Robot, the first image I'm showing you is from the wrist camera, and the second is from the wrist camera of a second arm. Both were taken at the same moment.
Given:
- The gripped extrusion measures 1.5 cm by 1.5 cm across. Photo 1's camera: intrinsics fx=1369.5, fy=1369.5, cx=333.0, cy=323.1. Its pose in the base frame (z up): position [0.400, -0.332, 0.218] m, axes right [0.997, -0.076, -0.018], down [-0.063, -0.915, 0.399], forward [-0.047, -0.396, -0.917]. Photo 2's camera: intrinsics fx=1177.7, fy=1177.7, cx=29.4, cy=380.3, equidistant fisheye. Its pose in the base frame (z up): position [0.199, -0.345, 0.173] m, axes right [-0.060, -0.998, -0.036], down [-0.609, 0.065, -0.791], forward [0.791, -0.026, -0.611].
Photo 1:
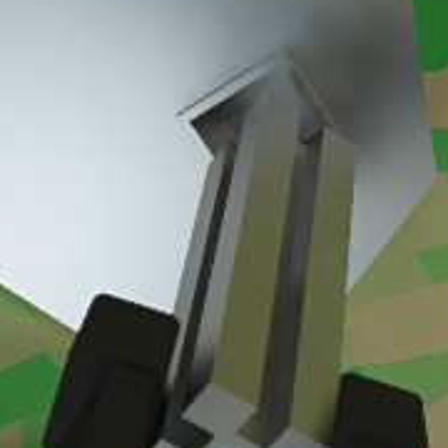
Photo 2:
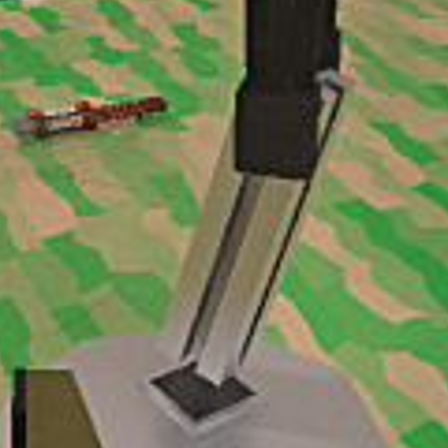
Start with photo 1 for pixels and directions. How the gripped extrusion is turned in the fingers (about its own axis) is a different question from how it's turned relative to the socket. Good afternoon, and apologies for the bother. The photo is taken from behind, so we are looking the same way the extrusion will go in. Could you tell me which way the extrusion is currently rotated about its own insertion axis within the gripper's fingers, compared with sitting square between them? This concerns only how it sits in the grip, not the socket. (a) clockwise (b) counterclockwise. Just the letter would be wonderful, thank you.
a
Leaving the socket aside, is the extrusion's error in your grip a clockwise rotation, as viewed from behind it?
Yes
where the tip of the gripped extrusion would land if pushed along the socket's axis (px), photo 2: [203, 378]
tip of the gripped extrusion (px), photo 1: [281, 156]
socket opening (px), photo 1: [264, 138]
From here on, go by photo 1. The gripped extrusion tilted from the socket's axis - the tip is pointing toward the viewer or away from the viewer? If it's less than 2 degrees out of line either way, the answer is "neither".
toward
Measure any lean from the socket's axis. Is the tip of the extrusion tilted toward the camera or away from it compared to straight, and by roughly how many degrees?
Toward the camera, 13.3°
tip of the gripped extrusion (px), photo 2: [205, 351]
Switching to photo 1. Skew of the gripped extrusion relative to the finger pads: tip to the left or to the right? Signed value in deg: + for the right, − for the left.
-2.0
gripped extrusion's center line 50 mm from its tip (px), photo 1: [245, 382]
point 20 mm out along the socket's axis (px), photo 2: [207, 305]
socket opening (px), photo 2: [202, 387]
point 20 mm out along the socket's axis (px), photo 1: [254, 180]
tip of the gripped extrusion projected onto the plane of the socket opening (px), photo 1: [284, 142]
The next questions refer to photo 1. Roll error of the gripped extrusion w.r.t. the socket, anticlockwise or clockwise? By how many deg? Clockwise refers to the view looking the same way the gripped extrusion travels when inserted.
anticlockwise, 22.3 degrees
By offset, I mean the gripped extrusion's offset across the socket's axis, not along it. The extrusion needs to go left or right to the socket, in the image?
Left
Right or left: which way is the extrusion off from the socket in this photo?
It's off to the right.
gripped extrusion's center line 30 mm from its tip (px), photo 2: [250, 227]
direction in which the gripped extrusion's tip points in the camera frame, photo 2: [-0.19, 0.75, 0.63]
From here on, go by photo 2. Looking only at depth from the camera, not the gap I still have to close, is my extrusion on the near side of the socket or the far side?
It's on the far side.
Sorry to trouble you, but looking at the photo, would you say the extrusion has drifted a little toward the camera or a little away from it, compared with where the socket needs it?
away
